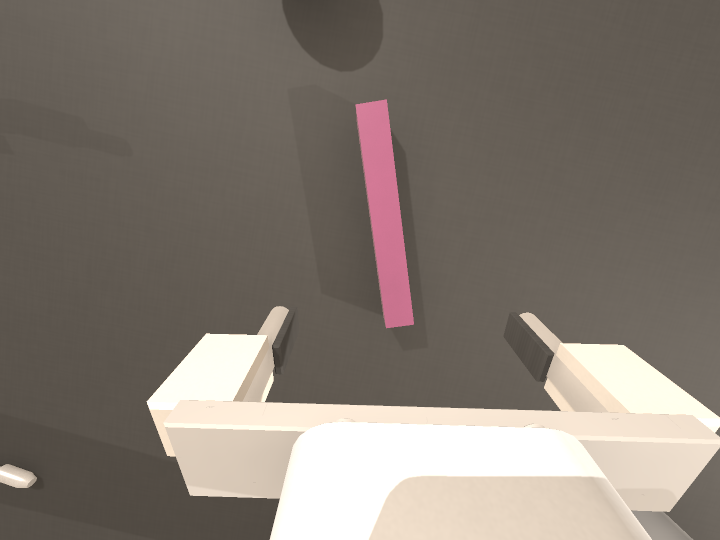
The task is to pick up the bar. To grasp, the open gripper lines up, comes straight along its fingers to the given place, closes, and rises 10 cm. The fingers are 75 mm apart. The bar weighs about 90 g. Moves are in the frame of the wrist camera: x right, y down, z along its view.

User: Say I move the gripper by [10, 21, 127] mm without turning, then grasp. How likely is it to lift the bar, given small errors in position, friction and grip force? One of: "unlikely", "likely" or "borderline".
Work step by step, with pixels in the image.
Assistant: Open fingertips: [344, 317] and [436, 319]
Their height above the table: 9 mm
Way in: clear.
The fingers overlap it by 21 mm from their tips.
Width at the pads: 20 mm
Once gripped, the pads press on it head-on.
Weight: about 90 g
Center of mass: [384, 221]
The pads can hold that.
Answer: likely

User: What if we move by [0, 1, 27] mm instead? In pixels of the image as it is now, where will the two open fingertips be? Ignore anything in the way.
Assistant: [311, 311] and [475, 315]

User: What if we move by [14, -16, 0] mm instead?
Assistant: [335, 276] and [543, 281]
